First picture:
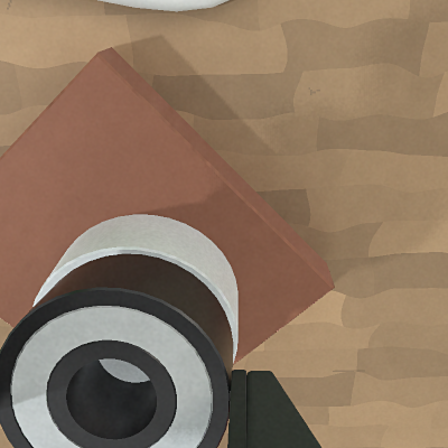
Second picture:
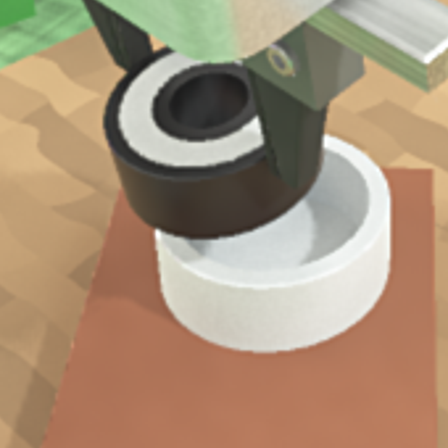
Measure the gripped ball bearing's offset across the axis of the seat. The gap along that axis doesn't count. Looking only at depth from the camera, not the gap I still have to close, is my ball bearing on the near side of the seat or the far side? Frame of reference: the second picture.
It's on the near side.
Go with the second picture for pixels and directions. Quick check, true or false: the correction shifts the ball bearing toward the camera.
False
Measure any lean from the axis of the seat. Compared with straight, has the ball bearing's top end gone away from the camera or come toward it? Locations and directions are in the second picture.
Toward
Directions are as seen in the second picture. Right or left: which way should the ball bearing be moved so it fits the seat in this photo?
right
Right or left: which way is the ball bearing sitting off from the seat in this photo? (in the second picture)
left
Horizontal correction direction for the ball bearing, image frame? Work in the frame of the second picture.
right
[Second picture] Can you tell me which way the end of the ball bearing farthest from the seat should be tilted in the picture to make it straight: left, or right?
Right
